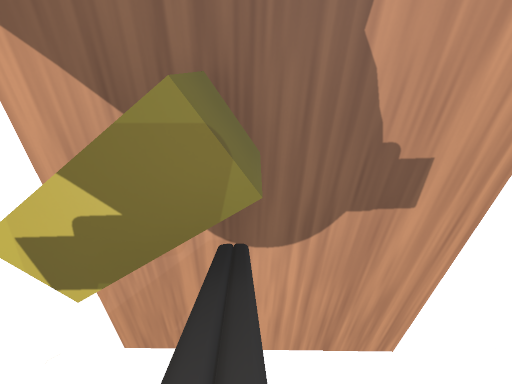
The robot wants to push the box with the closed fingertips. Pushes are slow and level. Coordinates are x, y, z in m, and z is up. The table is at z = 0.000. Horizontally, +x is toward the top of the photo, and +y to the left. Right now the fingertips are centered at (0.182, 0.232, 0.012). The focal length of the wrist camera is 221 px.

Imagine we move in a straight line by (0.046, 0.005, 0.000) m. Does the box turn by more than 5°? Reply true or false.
true

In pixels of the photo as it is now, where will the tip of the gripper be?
(212, 148)

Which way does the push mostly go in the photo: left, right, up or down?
up
